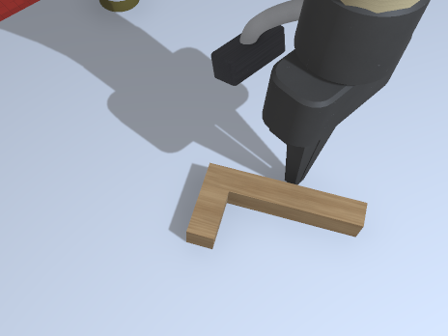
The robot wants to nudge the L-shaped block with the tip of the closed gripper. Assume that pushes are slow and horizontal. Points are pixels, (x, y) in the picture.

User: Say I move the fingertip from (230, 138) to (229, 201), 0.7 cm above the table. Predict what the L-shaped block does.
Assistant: It slides, and turns counterclockwise by about 20° (seen from above).
